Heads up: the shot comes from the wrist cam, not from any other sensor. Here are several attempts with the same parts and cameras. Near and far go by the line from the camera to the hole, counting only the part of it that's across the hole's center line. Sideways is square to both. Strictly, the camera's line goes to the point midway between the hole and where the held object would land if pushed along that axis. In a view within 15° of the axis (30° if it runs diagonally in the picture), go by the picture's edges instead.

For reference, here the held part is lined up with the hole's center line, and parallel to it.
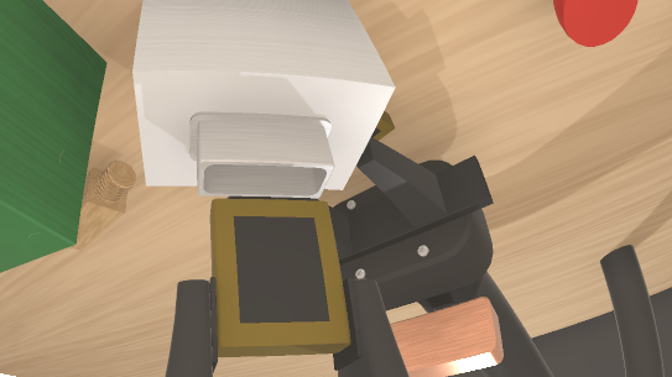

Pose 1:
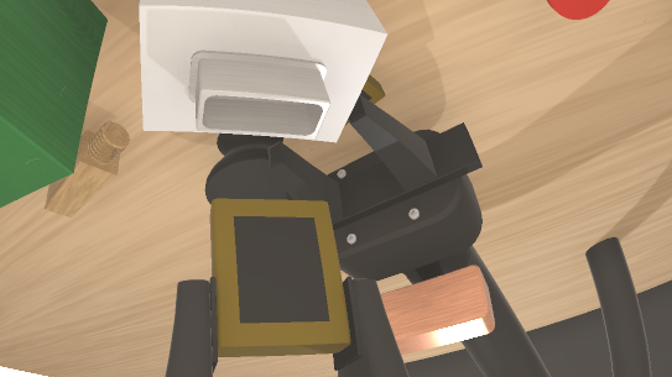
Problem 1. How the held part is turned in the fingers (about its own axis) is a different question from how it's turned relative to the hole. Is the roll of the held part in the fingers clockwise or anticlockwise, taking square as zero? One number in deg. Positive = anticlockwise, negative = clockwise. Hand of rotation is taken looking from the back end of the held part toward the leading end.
0
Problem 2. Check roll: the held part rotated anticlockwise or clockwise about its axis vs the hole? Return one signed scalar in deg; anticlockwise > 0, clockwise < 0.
3
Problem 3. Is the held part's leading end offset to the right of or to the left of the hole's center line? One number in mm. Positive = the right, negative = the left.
-2

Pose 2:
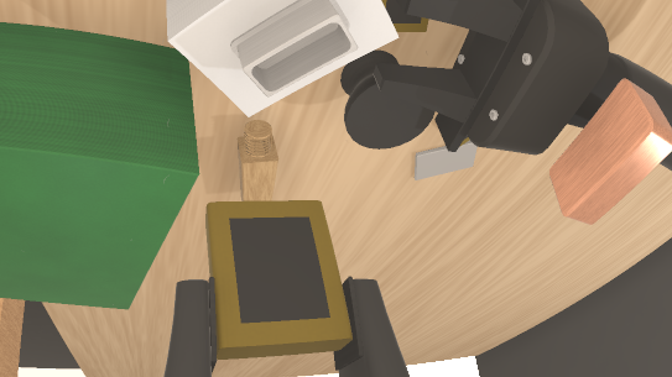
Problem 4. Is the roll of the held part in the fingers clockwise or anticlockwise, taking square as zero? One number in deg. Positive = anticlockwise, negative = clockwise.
0
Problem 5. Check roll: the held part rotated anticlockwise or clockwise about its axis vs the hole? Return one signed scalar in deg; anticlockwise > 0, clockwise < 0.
-41
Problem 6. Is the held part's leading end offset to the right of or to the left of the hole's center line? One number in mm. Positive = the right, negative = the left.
-22

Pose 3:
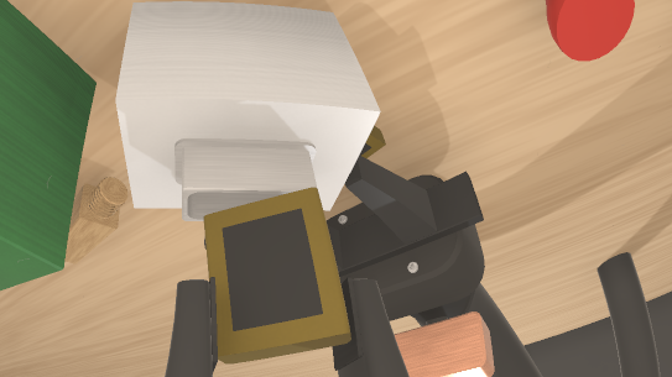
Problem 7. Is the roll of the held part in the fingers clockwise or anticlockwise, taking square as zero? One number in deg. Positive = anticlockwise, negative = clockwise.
24
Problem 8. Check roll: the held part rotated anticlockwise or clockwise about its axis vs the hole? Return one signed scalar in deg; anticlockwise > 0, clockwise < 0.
24
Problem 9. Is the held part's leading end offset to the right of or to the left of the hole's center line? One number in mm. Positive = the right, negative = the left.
4

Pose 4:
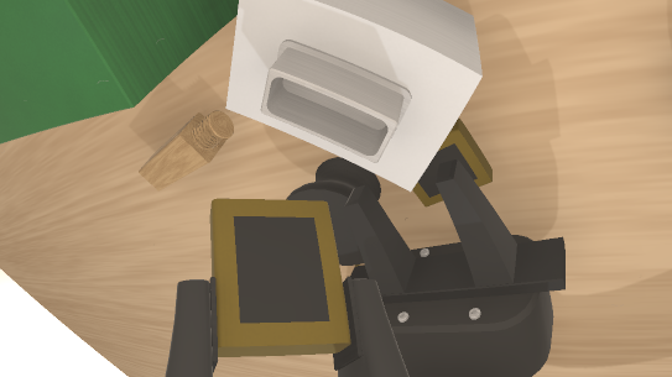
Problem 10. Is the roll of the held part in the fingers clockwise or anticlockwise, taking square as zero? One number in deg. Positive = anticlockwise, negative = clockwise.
0
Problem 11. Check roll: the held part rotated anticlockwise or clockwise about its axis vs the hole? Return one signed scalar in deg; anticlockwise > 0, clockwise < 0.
0
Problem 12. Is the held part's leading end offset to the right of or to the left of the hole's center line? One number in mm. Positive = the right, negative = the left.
-2

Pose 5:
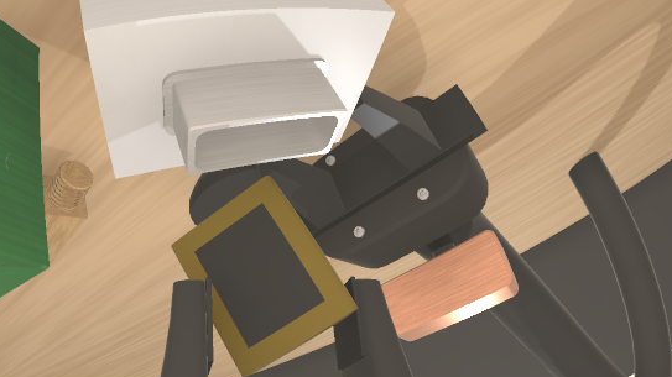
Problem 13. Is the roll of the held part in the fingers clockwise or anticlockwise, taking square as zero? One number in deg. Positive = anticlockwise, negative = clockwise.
30
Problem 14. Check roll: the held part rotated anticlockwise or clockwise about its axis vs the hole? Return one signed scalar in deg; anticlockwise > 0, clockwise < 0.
31
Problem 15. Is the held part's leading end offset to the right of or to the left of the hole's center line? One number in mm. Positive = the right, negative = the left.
-15

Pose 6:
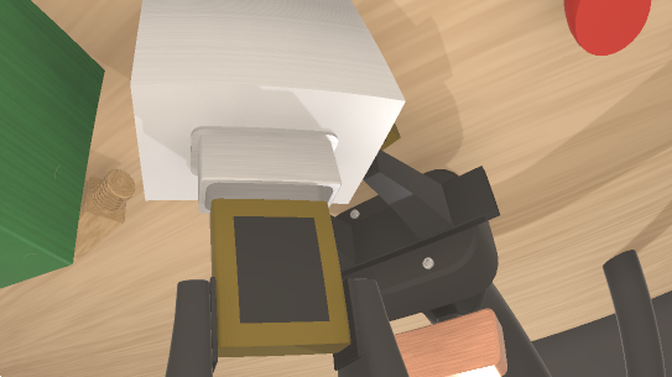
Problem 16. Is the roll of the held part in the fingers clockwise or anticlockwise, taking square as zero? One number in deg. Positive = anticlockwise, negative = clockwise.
0
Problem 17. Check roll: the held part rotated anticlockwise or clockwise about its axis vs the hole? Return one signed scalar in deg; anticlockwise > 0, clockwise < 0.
0
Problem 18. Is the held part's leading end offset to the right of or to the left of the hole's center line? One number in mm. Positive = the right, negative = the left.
0

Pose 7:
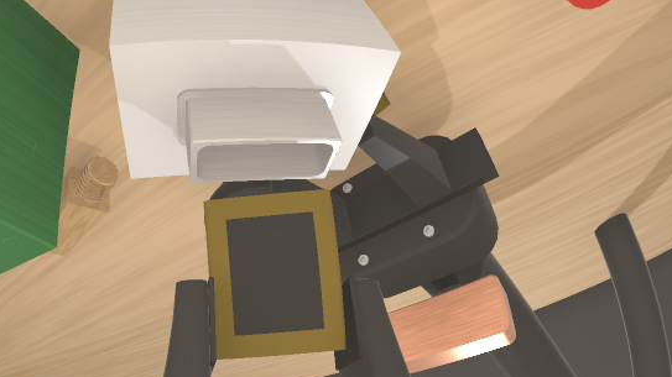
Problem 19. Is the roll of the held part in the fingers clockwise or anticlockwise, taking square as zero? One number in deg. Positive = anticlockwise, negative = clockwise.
11
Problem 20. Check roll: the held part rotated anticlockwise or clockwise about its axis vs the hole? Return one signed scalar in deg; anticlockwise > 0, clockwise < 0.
12
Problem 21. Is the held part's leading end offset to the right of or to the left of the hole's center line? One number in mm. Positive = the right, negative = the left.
-2
